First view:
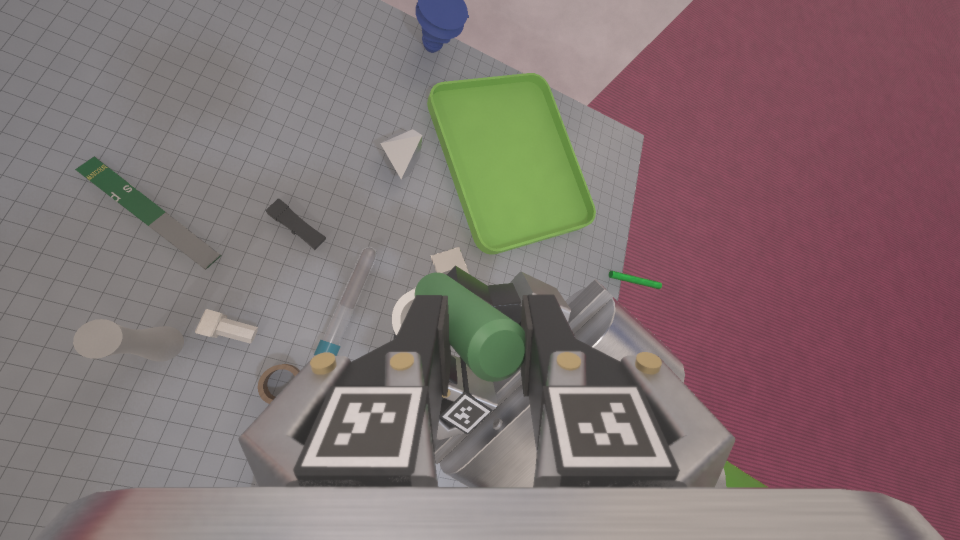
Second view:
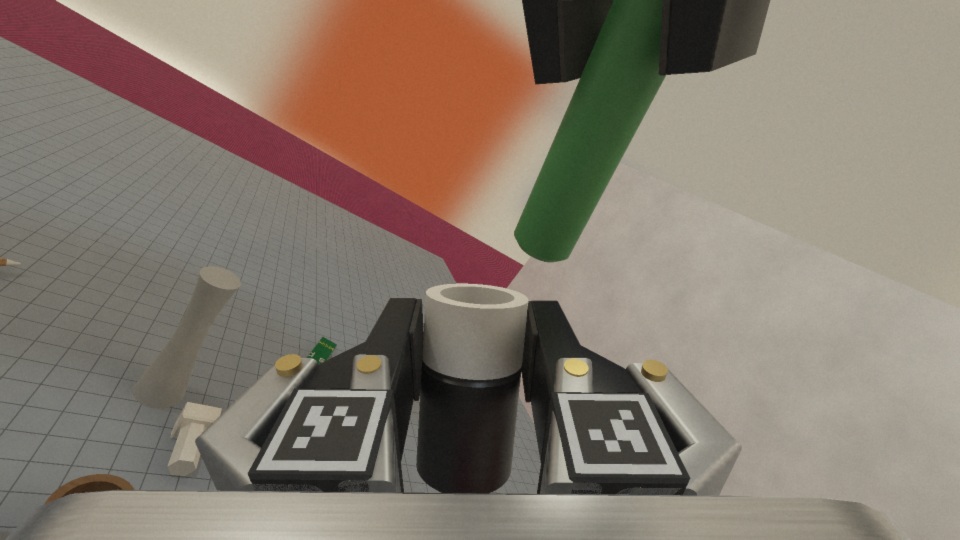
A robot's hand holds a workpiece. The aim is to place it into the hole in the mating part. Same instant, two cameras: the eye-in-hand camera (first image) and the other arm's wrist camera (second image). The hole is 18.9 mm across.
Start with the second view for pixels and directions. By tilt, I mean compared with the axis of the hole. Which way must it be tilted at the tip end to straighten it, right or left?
right
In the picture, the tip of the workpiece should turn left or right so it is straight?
right
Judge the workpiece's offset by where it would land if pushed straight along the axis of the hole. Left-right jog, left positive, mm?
15 mm
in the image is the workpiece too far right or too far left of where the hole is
too far right
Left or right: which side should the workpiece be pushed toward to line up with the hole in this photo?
left
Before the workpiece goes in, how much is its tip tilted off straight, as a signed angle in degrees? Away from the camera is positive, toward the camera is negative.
+22°
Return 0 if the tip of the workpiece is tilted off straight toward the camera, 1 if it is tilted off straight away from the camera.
1
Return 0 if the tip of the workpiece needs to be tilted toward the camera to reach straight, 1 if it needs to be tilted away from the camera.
0
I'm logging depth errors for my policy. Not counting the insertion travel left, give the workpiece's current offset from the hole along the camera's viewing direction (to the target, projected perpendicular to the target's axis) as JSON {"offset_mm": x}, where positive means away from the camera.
{"offset_mm": 5}
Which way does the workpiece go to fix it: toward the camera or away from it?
Toward the camera, 5 mm.
